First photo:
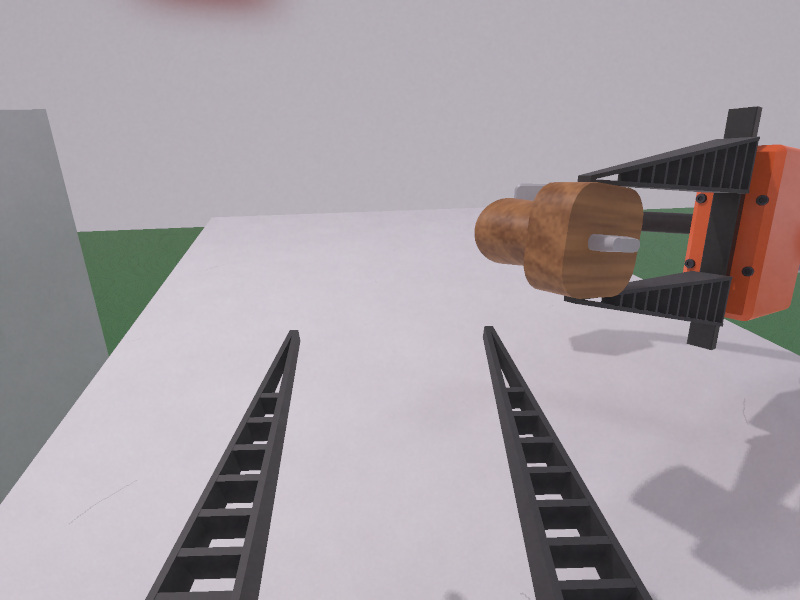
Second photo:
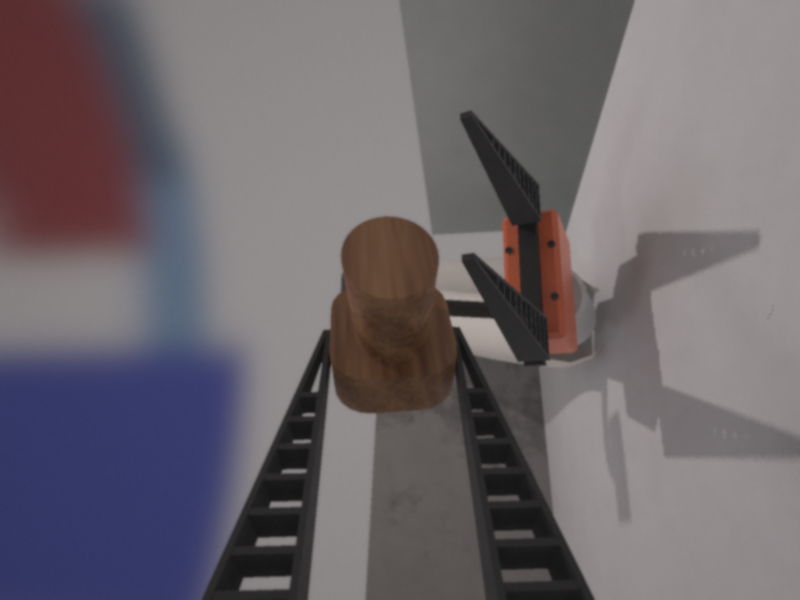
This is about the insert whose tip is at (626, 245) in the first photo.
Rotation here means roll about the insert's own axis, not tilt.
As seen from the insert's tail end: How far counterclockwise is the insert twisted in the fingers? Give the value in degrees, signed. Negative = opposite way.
3
